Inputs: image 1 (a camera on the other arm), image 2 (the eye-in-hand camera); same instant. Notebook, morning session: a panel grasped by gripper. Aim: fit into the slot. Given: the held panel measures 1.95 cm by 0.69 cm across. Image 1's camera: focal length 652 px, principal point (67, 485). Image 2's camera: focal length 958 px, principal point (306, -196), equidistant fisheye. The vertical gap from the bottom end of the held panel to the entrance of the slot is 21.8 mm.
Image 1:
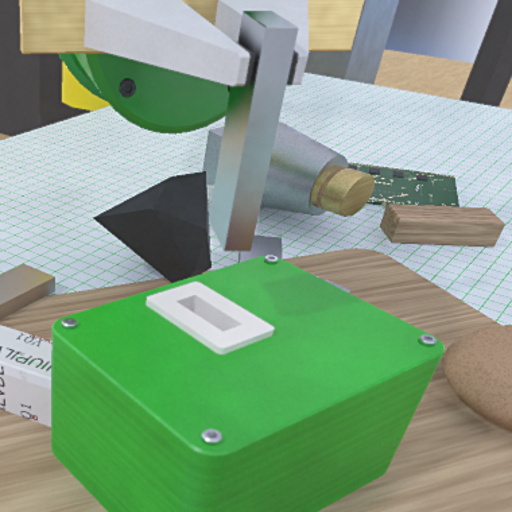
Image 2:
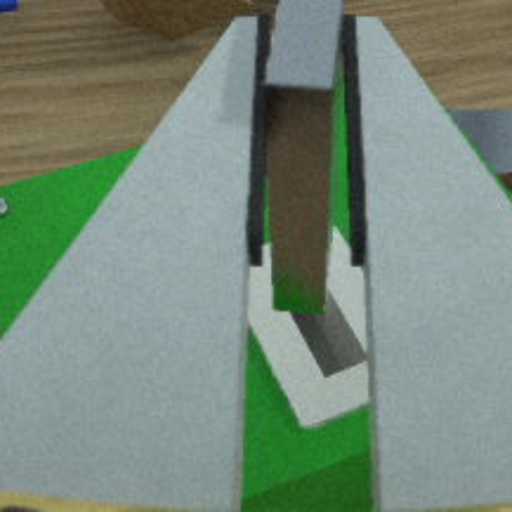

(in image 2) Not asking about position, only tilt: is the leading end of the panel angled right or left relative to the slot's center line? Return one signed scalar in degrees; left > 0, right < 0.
0
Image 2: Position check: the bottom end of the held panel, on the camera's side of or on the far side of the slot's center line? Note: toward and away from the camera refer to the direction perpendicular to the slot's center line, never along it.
Camera's side
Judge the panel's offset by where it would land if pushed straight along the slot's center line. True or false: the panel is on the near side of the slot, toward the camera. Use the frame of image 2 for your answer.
True
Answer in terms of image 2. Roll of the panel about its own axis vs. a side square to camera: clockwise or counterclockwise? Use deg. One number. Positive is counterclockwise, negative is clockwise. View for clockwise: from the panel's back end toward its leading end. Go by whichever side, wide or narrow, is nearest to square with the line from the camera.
-5
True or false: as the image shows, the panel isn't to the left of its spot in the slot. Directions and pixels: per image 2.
False
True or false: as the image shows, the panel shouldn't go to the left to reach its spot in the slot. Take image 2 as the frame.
True
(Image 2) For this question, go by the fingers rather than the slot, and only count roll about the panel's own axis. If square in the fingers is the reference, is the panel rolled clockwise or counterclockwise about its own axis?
Clockwise
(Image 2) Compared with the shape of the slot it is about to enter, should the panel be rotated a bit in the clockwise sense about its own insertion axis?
No
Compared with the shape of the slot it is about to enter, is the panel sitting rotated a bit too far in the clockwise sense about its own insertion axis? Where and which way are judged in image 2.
Yes
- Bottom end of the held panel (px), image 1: (228, 235)
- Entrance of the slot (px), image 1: (208, 312)
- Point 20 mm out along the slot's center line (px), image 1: (221, 244)
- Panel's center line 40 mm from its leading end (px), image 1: (262, 58)
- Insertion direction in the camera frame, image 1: [-0.02, 0.72, 0.69]
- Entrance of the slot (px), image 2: (319, 318)
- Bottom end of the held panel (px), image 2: (306, 254)
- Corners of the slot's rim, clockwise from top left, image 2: (271, 278), (313, 262), (369, 359), (324, 377)
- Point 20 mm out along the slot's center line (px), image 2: (320, 255)
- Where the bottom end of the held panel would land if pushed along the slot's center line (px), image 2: (306, 323)
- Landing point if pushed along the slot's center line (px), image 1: (214, 310)
